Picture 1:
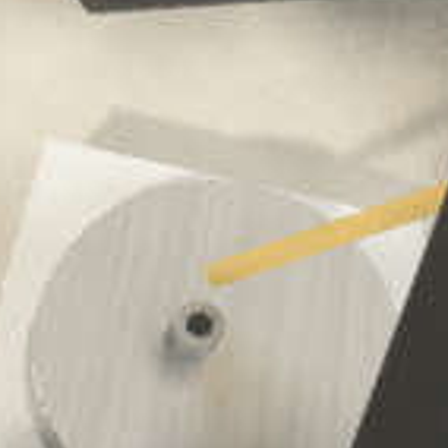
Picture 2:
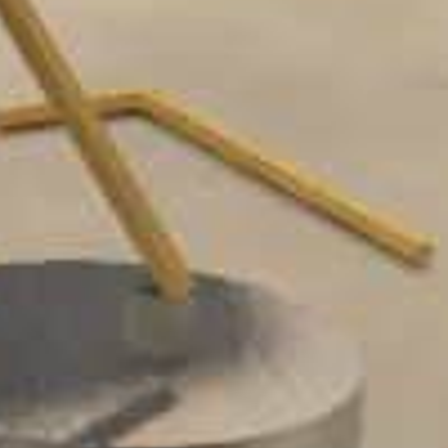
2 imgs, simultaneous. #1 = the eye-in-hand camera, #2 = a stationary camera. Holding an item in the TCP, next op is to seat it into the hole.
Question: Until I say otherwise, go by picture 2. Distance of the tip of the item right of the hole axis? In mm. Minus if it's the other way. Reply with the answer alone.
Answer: 1.6

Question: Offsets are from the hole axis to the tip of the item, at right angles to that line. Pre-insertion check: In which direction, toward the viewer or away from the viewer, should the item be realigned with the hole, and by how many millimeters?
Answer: Away from the viewer, 5.6 mm

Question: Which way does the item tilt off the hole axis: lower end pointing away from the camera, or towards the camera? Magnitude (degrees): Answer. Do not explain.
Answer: 11° away

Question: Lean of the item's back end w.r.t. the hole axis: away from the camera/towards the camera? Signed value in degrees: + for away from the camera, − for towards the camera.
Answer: -11

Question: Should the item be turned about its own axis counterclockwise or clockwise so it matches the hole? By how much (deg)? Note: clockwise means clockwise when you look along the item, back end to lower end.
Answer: Can't tell exactly from this view: somewhere between 11° clockwise and 18° counterclockwise. I'd look again from closer, or from another side.
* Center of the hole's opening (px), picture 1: (199, 324)
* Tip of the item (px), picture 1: (213, 275)
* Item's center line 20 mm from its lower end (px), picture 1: (338, 233)
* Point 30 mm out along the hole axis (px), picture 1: (268, 214)
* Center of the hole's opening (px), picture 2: (162, 290)
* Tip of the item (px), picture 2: (180, 290)
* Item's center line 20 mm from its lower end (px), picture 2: (75, 113)
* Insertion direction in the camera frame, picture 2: [-0.09, 0.88, 0.48]
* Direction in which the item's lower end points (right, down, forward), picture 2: [0.41, 0.69, 0.60]
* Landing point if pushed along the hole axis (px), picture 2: (179, 312)
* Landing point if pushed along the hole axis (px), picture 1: (209, 282)
